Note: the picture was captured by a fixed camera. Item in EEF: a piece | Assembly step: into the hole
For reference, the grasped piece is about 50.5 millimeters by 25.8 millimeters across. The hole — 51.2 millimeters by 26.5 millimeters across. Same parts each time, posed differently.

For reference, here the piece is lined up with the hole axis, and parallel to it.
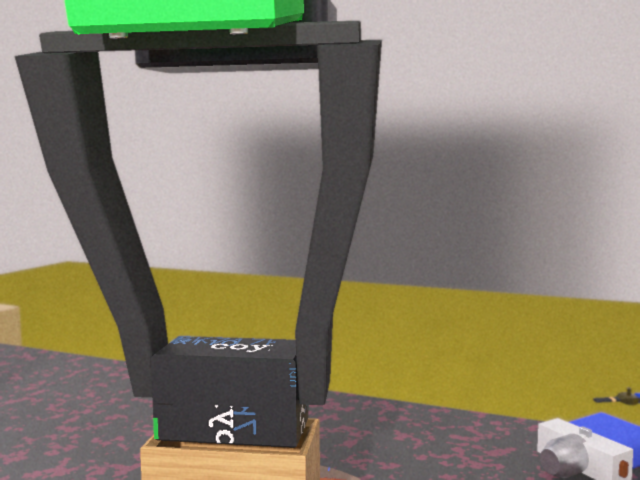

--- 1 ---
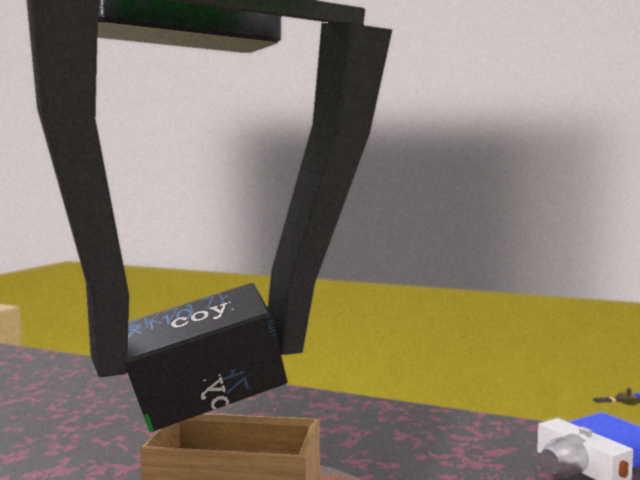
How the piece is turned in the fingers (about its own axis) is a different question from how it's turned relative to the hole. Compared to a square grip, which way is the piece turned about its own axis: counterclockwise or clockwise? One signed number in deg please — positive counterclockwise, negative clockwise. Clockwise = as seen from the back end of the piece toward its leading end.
-8
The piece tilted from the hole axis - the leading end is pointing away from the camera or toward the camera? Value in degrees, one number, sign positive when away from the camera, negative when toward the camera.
17
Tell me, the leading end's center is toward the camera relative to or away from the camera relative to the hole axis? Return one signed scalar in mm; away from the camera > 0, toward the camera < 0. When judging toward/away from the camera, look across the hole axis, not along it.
6.9

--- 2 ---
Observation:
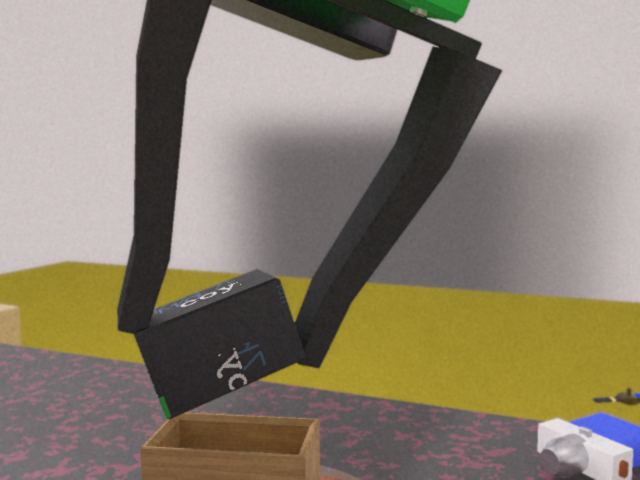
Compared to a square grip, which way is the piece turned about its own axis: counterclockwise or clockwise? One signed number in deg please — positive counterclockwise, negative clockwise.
-1
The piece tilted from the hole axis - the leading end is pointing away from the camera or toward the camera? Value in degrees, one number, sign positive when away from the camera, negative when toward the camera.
2
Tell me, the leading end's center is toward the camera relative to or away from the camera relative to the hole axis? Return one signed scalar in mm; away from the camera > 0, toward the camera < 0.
-3.2

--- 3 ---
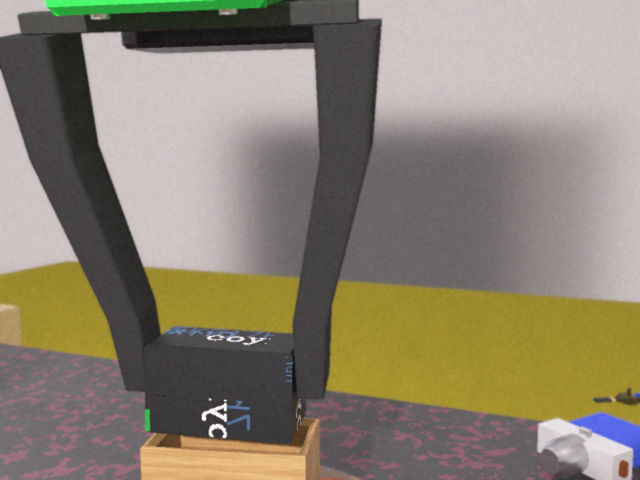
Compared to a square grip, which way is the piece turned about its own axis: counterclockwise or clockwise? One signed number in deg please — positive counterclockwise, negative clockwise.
-1
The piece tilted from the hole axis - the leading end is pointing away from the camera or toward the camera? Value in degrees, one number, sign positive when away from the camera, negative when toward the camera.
0
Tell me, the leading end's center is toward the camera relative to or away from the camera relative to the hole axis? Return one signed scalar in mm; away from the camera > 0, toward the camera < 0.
-6.0

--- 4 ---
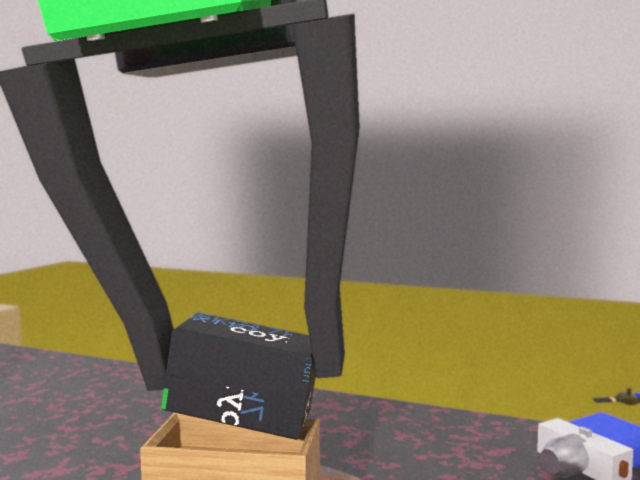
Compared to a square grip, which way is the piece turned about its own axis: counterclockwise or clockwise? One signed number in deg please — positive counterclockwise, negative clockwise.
0
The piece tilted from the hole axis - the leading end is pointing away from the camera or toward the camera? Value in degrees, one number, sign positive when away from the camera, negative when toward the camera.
2
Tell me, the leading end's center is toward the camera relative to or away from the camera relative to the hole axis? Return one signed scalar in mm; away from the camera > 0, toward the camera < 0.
7.0

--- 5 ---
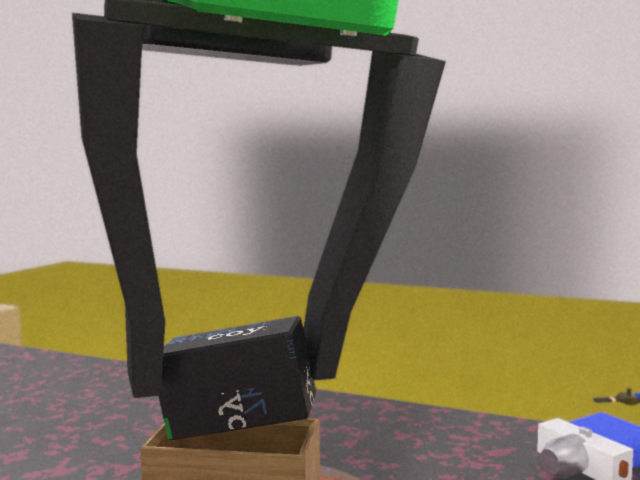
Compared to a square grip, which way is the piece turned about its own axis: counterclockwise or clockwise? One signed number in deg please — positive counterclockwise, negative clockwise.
-29
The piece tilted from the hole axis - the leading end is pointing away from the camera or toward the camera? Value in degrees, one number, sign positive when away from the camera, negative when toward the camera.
-3
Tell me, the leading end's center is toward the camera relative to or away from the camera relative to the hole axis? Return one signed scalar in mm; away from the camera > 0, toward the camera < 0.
1.3

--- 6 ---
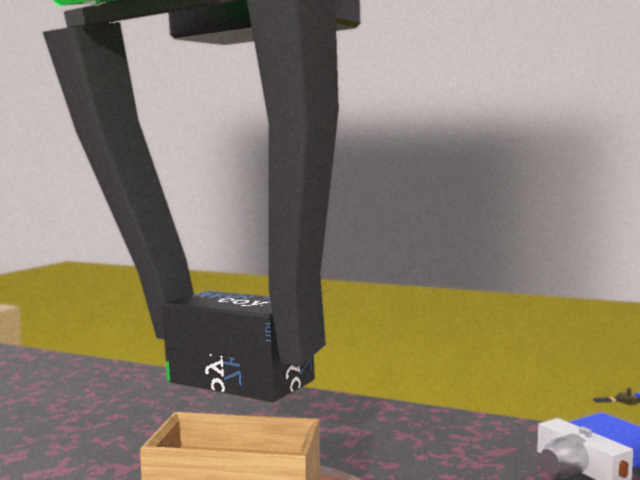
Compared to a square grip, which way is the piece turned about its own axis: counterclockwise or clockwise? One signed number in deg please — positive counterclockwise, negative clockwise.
0
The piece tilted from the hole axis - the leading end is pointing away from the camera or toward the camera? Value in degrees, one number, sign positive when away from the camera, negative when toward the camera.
0
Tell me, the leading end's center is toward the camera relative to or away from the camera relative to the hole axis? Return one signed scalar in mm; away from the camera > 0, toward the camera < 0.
11.5

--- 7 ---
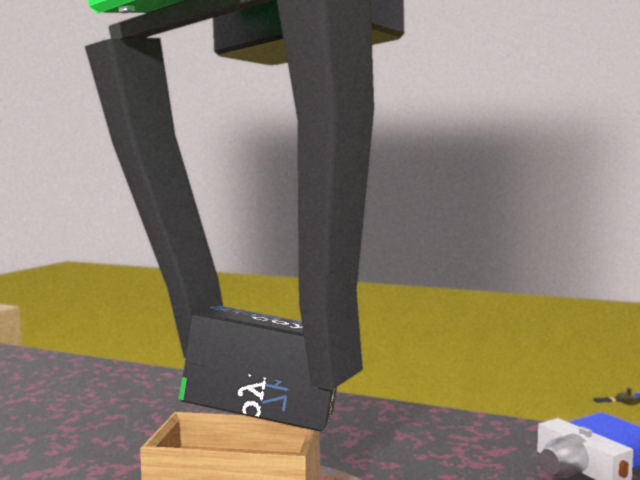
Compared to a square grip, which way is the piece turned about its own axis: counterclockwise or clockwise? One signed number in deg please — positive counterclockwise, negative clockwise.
33
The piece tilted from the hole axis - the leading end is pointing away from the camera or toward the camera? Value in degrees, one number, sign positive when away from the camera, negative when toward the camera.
-4
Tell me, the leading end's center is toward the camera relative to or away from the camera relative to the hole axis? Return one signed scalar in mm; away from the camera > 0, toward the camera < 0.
-5.8
